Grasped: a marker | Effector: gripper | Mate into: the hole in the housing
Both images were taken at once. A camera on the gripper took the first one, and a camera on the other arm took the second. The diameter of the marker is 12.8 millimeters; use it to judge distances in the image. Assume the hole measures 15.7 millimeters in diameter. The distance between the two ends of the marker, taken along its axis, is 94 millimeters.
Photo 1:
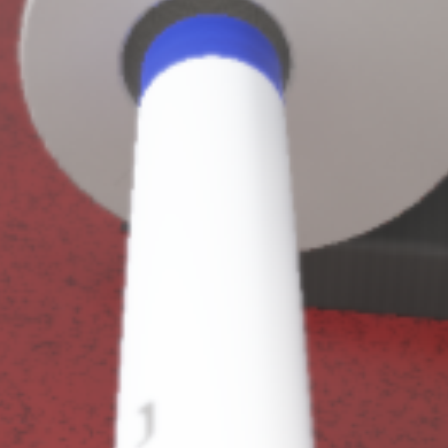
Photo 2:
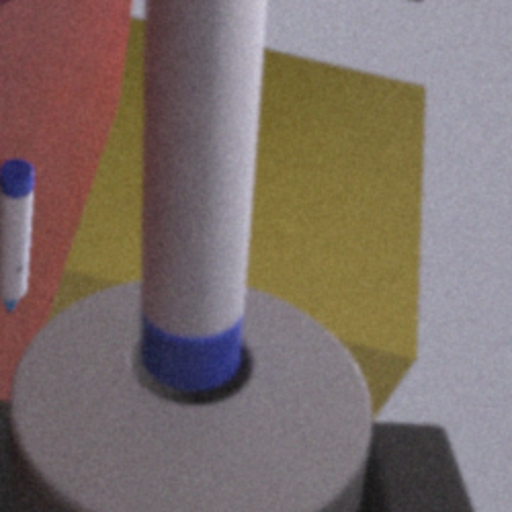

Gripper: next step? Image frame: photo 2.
It's lined up and straight, so guide it straight in.
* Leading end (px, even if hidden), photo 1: (211, 70)
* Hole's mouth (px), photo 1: (206, 67)
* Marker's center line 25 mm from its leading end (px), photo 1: (212, 220)
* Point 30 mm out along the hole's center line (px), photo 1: (206, 251)
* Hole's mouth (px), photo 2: (191, 358)
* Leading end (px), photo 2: (189, 360)
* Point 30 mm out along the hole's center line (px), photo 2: (201, 159)
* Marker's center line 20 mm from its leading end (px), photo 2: (194, 231)
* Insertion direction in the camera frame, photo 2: [-0.02, 0.89, 0.46]
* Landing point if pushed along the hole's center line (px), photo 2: (189, 361)
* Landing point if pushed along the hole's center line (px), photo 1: (211, 69)
